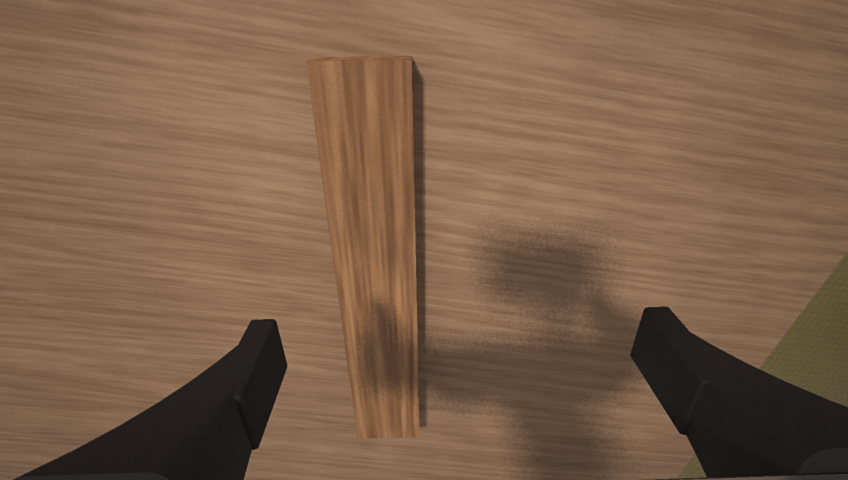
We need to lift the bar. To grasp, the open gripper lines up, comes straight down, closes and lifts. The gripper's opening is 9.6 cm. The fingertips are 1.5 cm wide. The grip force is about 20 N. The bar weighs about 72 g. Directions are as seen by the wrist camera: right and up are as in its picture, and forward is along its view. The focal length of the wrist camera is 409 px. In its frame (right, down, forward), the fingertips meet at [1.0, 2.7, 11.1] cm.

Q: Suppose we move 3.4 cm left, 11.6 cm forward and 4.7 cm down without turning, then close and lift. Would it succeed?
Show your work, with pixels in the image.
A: Open fingertips: [293, 375] and [466, 370]
Their height above the table: 0.9 cm
Way in: clear.
The fingers overlap it by 0.7 cm from their tips.
Width at the pads: 3.6 cm
Once gripped, the pads press on it head-on.
Weight: about 72 g
Center of mass: [378, 288], 5.7 cm horizontally from the middle of where it's gripped
The pads can hold that.
Answer: Yes

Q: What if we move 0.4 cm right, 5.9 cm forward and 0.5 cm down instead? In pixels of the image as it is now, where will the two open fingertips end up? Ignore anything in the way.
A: [341, 318] and [571, 311]

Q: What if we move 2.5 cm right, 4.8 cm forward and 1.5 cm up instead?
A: [390, 272] and [636, 264]

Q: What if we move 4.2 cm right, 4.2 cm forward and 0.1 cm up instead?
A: [434, 313] and [690, 305]

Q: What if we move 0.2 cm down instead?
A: [282, 351] and [635, 340]

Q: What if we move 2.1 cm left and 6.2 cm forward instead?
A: [284, 306] and [511, 299]

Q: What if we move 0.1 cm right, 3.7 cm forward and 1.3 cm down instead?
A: [320, 352] and [585, 343]

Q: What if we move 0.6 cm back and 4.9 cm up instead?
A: [275, 156] and [646, 146]
